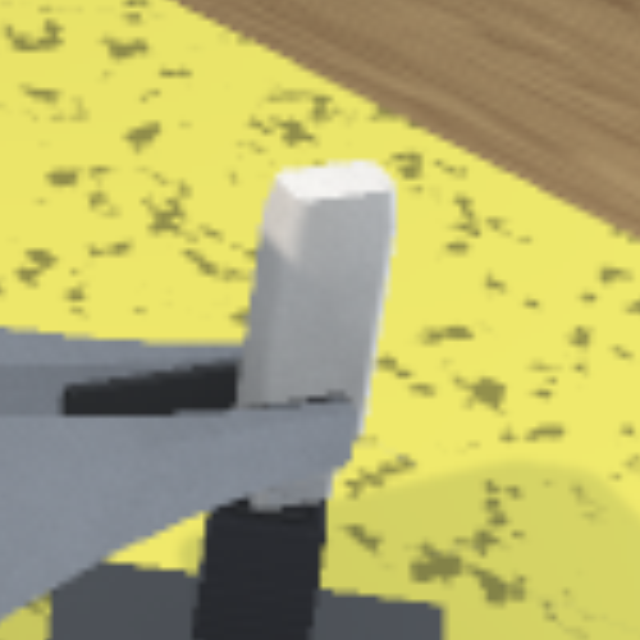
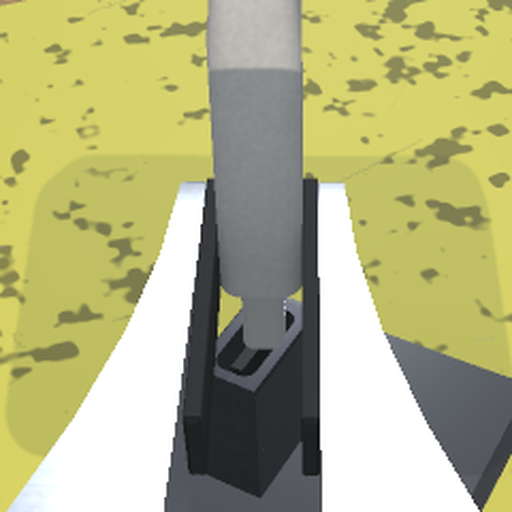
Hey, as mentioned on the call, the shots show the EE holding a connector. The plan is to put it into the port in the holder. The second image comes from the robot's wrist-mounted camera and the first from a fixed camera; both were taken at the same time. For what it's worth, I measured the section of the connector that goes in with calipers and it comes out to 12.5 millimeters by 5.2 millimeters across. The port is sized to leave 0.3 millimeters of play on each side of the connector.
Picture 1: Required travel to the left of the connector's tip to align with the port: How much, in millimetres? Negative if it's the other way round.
2.4
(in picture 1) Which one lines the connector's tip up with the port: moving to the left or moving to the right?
left
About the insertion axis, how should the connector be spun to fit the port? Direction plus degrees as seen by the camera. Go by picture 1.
CW 28°
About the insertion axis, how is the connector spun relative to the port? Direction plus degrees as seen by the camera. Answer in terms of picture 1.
CCW 28°
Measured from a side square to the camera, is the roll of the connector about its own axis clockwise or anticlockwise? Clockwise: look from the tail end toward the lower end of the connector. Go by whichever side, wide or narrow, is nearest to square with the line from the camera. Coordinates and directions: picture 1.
anticlockwise
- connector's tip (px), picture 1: [287, 495]
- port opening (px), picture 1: [268, 506]
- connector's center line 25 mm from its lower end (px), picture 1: [310, 345]
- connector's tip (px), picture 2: [265, 315]
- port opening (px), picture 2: [255, 339]
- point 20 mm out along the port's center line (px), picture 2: [250, 221]
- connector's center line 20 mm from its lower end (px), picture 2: [261, 194]
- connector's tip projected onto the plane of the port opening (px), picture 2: [265, 327]
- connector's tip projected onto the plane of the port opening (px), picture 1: [285, 509]
